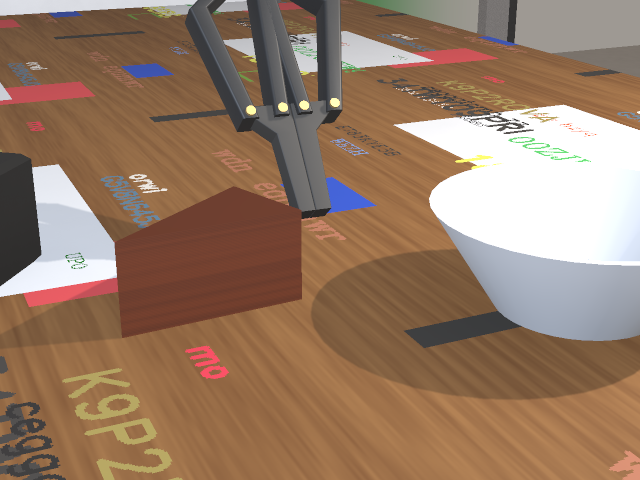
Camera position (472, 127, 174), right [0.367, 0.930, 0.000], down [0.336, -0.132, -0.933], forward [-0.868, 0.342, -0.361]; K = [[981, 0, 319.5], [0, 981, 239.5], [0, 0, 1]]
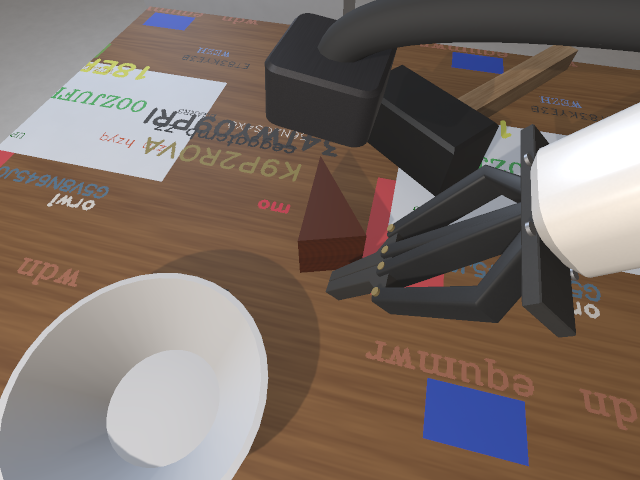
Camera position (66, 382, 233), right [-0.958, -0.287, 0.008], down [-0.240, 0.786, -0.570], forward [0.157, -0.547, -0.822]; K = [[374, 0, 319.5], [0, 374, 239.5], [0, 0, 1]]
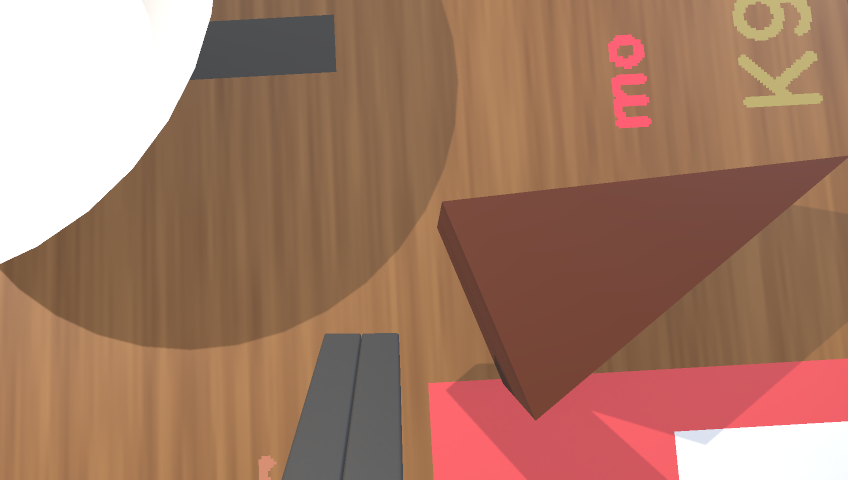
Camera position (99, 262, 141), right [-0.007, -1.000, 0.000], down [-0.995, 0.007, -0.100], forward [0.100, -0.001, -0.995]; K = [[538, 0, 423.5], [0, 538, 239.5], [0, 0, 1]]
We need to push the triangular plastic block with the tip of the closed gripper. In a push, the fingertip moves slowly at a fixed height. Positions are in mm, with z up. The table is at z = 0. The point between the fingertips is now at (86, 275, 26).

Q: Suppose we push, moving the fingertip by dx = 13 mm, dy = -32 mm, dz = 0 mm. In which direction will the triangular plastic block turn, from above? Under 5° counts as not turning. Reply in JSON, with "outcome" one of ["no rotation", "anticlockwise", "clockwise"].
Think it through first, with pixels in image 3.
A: The push goes from (363, 353) to (515, 291).
In image 3, it goes mostly right.
The center of mass is at (580, 262). Projected to the push's height, it's at (588, 261).
The push's line passes through the center of mass.
Pushing right, through the center of mass, slides it with almost no turn.
Answer: {"outcome": "no rotation"}
